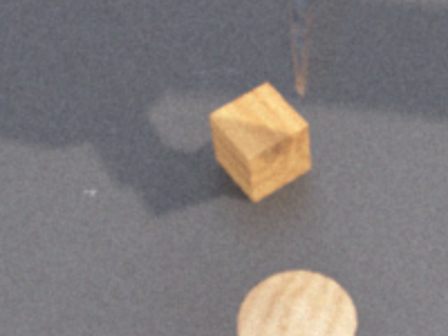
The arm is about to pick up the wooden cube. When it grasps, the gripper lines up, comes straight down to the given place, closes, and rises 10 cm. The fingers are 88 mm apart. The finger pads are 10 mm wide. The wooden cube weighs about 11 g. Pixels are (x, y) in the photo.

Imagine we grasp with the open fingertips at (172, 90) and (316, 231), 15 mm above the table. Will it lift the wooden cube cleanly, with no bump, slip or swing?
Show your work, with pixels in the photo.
Way in: clear.
The fingers overlap it by 11 mm from their tips.
Width at the pads: 26 mm
Once gripped, the pads press on it head-on.
Weight: about 11 g
Center of mass: (260, 142), 11 mm horizontally from the middle of where it's gripped
The pads can hold that.
Answer: Yes.
